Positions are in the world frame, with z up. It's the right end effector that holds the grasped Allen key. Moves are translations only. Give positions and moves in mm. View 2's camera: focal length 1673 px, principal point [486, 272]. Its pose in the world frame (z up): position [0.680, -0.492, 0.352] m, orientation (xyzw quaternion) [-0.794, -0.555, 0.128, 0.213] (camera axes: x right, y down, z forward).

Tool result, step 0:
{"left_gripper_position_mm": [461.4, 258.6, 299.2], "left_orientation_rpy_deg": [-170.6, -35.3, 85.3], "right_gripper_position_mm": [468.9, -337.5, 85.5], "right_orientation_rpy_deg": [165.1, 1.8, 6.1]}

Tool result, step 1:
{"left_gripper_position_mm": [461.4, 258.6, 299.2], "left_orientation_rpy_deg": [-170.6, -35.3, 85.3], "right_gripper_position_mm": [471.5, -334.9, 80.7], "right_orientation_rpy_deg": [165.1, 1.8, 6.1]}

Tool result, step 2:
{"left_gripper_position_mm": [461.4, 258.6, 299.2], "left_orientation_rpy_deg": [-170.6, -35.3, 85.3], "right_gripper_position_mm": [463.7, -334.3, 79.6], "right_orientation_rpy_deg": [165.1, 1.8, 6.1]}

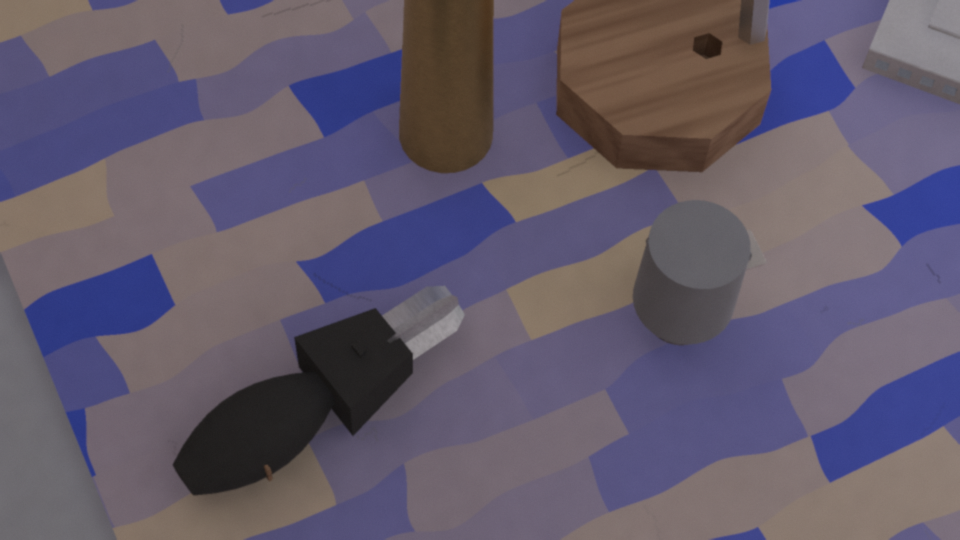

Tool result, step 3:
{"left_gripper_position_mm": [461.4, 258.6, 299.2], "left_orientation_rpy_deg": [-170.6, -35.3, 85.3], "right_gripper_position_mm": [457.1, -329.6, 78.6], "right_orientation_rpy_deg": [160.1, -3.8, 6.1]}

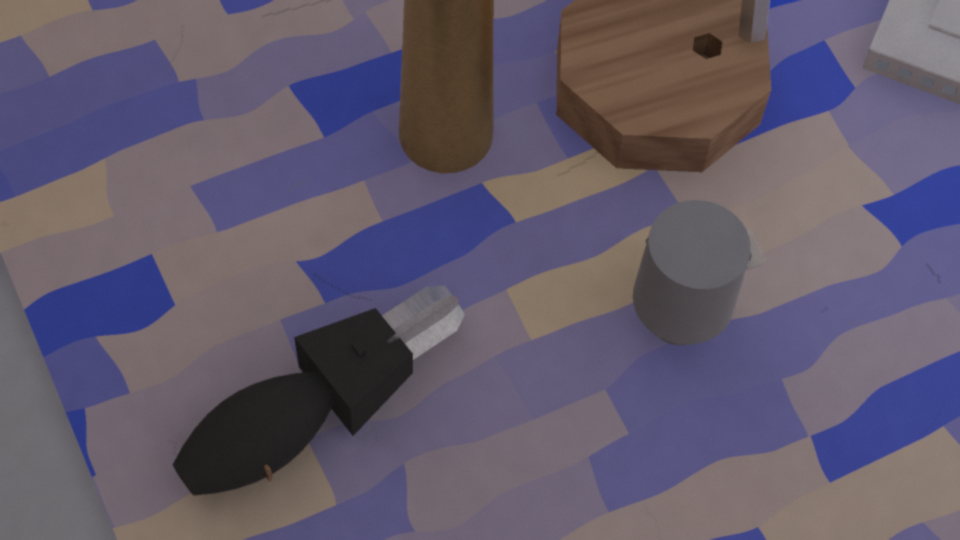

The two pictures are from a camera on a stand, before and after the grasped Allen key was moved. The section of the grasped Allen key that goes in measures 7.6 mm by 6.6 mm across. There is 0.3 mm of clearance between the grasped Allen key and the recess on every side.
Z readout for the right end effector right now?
78.6
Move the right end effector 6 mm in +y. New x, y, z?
[457.1, -323.6, 78.6]
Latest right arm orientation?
[160.1, -3.8, 6.1]
